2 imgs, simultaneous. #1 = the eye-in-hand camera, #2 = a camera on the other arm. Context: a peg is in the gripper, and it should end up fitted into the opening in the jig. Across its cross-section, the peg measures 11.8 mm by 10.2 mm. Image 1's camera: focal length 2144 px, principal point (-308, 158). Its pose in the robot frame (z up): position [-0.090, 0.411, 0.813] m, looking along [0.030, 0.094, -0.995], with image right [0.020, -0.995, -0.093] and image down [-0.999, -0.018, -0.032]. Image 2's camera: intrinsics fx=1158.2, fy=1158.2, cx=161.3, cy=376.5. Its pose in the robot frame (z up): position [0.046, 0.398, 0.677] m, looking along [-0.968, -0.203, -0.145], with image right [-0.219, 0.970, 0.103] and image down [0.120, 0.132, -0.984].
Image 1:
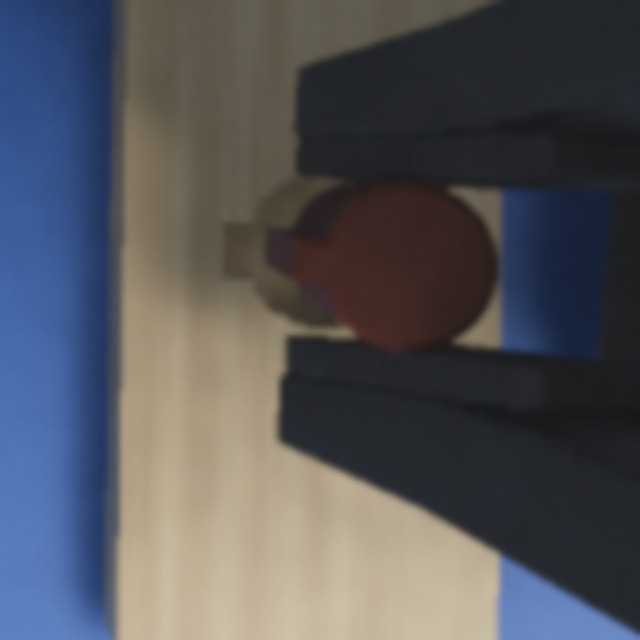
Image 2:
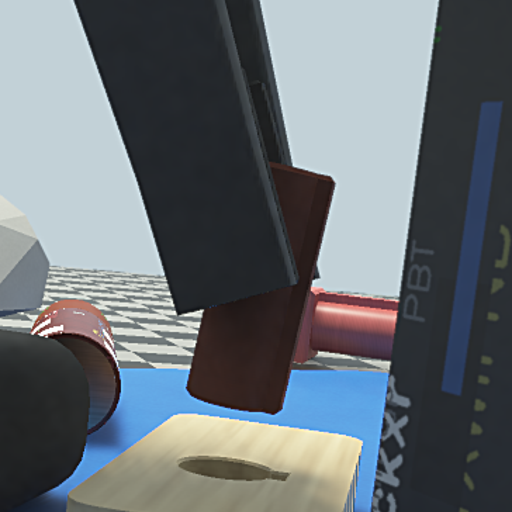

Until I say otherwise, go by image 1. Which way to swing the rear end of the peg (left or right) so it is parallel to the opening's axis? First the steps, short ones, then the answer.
Tip at (360, 251)
20 mm back along its center line: (392, 261)
If it were straight, that would be at (428, 254)
The difference has a component of 35.6 px left
At about 16.24 px/mm, that's 35.6 / 16.24 = 2.2 mm
Its rear end leans asin(2.2 / 20) = 6° that way, so its tip points right
So: Right
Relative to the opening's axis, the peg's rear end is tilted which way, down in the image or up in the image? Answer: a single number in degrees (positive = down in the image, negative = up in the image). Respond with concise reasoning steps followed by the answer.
Tip at (360, 251)
20 mm back along its center line: (392, 261)
If it were straight, that would be at (428, 254)
The difference has a component of 7.1 px down in the image
At about 15.93 px/mm, that's 7.1 / 15.93 = 0.4 mm
Its rear end leans asin(0.4 / 20) = 1° that way, so its tip points up in the image
So: 1
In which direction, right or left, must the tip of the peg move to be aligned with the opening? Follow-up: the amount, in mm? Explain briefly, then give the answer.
Tip at (360, 251), opening at (324, 249)
Gap along the axis ≈ 8.1 mm
Pushed straight in, it lands at (337, 249)
Its miss has a component of 12.2 px right
Scale that way ≈ 13.43 px/mm
Offset = 12.2 / 13.43 = 0.9 mm
So: Left, 0.9 mm
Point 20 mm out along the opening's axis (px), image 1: (384, 252)
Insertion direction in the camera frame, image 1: [0.09, 0.03, 1.00]
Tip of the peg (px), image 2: (225, 401)
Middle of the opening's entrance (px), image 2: (225, 467)
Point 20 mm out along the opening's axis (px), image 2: (244, 305)
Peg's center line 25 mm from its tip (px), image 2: (272, 198)
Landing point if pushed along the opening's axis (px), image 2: (218, 466)
